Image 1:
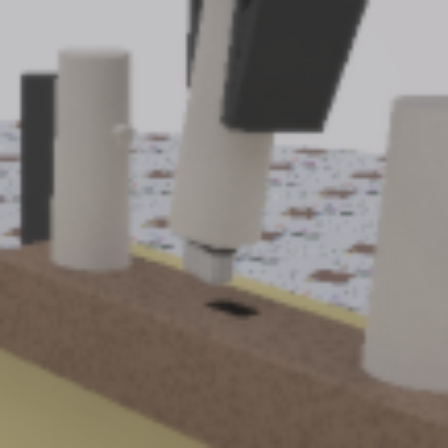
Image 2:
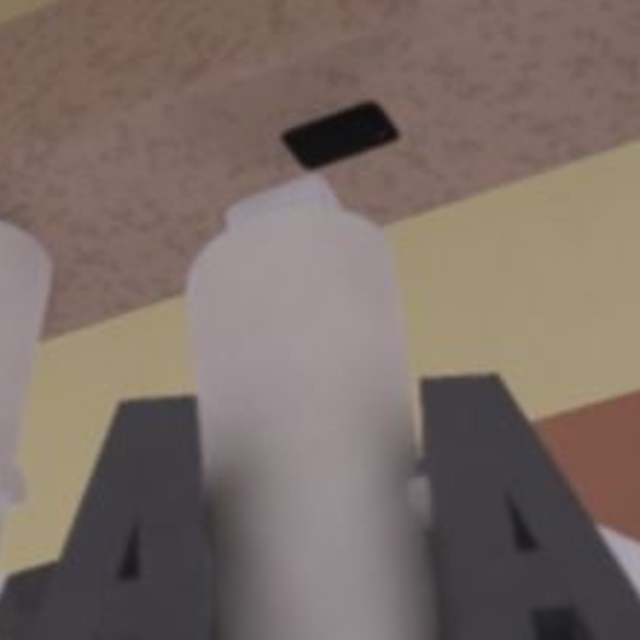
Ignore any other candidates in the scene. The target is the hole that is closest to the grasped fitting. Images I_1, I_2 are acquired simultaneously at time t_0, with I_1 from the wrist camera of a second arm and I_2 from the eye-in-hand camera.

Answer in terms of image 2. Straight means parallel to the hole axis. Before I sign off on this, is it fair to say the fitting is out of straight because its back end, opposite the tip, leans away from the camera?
No

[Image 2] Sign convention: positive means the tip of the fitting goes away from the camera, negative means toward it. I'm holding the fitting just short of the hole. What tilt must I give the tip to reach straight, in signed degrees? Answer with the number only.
-4

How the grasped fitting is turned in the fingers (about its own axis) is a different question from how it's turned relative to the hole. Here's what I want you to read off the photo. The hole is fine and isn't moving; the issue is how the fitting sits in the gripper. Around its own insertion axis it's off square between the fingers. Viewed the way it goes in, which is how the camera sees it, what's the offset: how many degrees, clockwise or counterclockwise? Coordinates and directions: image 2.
23 degrees counterclockwise

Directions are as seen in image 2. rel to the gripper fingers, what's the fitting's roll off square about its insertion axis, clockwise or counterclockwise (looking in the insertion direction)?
counterclockwise

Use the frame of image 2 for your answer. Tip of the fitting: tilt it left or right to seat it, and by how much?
Right by 6°

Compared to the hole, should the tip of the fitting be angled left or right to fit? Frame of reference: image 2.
Right.

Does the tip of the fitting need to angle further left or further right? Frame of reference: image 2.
Further right

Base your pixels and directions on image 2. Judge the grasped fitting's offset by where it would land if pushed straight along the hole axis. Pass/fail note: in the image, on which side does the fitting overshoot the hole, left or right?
Left

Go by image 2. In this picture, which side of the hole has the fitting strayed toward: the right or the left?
It has strayed toward the left.

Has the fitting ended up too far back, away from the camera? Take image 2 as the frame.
Yes

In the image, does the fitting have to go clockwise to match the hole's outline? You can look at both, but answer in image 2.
No.

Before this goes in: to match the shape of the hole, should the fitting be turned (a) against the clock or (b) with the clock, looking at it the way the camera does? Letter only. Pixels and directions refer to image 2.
a

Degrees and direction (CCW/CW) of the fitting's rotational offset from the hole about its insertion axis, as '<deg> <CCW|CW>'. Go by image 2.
4 CW
